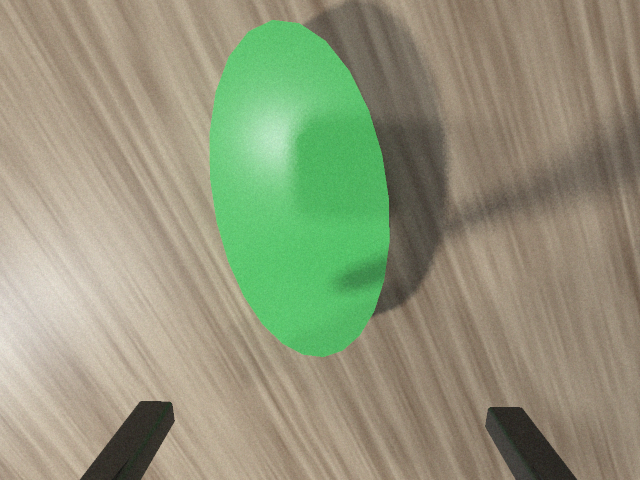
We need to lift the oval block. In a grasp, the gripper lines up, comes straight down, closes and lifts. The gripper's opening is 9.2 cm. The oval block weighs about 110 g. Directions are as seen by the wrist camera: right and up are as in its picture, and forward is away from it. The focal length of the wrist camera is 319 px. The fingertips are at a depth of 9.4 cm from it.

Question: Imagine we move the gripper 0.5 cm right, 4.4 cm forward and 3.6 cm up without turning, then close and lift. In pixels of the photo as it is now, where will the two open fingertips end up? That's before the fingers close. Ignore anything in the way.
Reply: [232, 274] and [444, 275]

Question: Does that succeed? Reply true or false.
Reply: true

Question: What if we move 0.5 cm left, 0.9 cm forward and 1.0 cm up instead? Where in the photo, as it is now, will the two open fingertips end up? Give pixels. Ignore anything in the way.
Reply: [172, 365] and [454, 369]

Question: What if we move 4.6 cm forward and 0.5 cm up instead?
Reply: [221, 344] and [430, 347]

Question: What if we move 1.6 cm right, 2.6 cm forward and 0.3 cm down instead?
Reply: [248, 382] and [493, 385]
